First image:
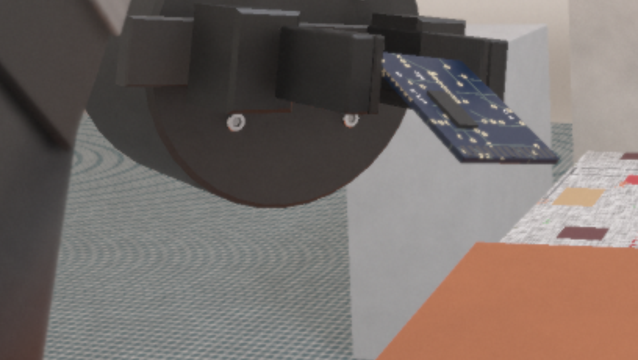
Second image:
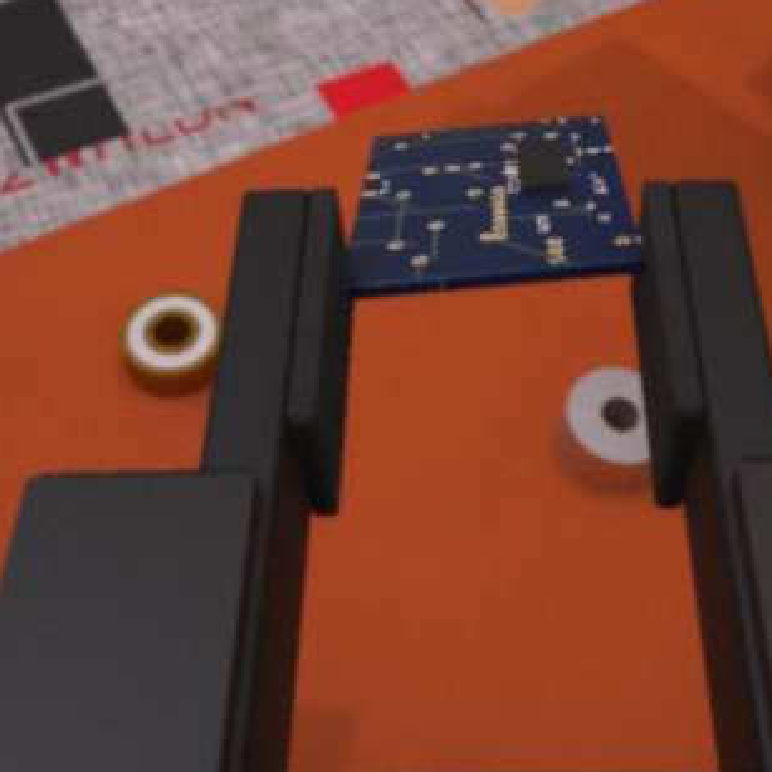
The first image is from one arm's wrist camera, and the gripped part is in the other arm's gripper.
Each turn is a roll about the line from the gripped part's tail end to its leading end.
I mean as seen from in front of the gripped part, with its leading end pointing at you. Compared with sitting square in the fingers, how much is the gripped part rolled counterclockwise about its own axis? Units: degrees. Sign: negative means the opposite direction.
-4.6
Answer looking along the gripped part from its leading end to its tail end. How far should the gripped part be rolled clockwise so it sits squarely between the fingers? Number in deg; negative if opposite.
-4.6
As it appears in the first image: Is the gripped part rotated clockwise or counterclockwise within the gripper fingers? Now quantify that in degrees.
4.6 degrees clockwise
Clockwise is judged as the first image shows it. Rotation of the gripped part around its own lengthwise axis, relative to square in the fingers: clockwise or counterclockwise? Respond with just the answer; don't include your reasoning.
Clockwise
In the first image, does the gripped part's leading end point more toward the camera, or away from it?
Toward
